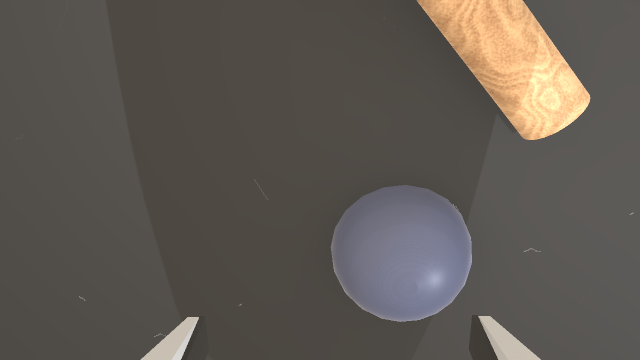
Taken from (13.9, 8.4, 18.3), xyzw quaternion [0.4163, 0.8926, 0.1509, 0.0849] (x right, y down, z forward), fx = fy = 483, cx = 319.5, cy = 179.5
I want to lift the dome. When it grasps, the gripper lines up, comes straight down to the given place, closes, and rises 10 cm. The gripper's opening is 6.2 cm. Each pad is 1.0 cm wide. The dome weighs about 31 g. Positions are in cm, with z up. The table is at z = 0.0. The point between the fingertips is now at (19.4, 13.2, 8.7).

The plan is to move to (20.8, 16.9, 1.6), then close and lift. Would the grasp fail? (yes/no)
yes

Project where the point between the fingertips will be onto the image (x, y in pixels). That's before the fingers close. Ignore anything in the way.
(385, 292)
